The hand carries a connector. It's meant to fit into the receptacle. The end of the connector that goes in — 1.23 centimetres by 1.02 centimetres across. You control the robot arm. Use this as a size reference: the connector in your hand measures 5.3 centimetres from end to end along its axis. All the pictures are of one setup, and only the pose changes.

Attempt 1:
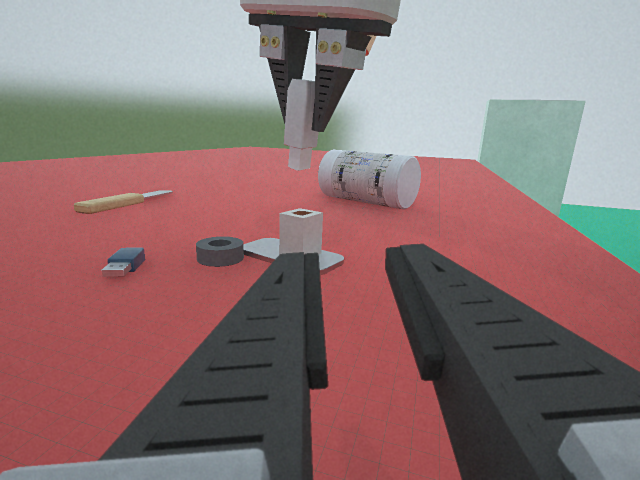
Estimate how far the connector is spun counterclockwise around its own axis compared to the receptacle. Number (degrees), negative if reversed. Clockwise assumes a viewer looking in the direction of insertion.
0
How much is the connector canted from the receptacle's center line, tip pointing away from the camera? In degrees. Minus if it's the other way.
9
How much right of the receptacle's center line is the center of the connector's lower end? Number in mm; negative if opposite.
-3
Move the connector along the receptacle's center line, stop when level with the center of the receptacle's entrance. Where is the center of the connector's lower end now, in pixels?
(297, 213)
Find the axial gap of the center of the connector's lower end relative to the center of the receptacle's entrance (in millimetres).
31 mm

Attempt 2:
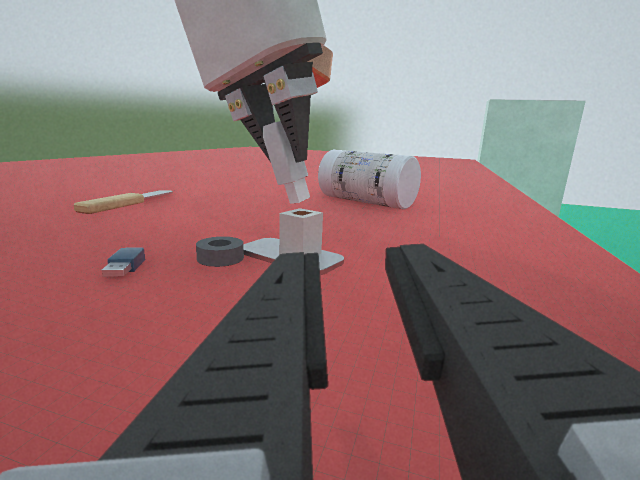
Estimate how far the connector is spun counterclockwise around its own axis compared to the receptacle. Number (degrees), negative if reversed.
-2
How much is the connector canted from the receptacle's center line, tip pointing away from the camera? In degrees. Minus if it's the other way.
-1
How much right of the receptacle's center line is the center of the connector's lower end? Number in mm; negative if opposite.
-2
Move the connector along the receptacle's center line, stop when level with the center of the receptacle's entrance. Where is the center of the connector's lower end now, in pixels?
(299, 212)
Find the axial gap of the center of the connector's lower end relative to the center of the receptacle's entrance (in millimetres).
8 mm

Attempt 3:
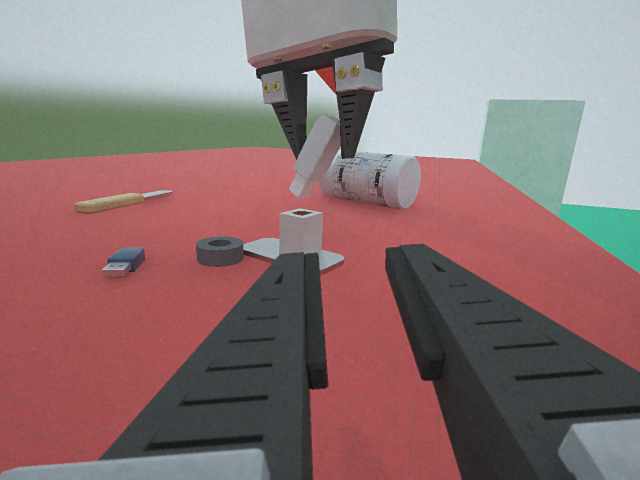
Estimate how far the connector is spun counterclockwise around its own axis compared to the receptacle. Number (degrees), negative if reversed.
0
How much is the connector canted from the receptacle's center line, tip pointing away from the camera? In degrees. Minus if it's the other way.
14
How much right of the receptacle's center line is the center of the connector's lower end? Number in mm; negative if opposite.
-3
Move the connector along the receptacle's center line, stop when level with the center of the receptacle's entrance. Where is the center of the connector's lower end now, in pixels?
(297, 214)
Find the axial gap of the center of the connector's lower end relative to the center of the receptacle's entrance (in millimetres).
14 mm

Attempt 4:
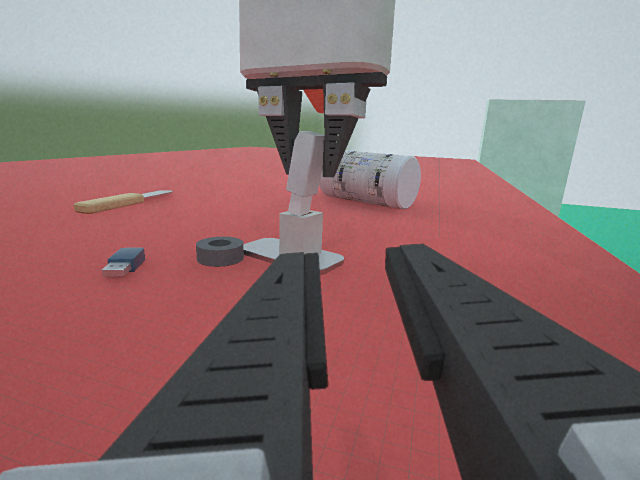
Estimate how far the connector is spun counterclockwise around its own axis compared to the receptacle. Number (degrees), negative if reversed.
2
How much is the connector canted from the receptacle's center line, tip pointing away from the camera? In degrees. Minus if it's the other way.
7
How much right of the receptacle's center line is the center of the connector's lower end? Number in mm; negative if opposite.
-3
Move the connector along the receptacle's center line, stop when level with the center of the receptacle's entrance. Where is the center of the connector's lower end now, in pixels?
(297, 213)
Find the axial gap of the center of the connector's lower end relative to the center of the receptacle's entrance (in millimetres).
1 mm
